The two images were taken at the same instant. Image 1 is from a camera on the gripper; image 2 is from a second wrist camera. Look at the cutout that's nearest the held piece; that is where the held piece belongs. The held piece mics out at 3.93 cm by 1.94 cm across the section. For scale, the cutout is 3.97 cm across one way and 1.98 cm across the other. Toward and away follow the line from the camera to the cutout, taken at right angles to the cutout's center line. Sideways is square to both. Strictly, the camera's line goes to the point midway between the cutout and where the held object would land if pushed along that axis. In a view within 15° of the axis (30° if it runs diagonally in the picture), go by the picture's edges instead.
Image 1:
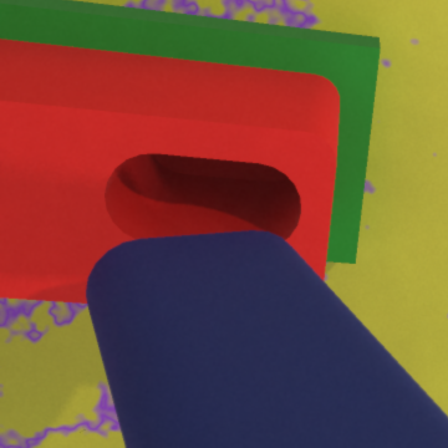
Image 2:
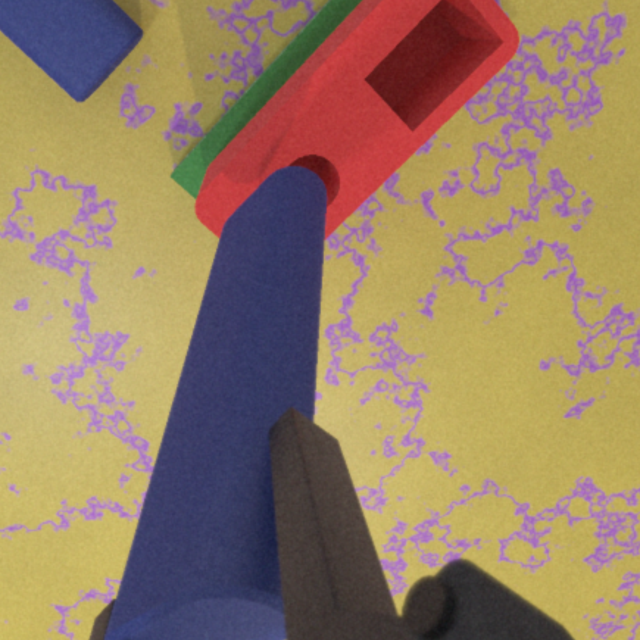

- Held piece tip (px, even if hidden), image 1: [196, 281]
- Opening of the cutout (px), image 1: [204, 203]
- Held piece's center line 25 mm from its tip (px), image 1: [223, 327]
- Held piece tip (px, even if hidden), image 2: [273, 213]
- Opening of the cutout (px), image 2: [290, 204]
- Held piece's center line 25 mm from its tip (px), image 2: [264, 263]
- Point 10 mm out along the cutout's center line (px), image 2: [292, 212]
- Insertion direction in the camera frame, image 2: [-0.06, -0.37, 0.93]
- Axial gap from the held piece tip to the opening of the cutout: 23.6 mm
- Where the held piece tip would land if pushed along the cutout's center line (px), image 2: [271, 194]
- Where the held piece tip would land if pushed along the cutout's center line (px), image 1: [212, 235]
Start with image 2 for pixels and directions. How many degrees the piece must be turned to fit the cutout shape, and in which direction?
4° clockwise
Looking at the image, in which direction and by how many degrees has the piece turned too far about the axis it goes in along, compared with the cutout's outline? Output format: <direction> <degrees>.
counterclockwise 4
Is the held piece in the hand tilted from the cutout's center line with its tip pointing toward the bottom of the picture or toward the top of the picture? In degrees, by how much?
17° up
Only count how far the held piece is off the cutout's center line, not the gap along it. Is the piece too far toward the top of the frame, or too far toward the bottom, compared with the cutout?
Too far toward the top
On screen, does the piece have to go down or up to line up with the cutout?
Down
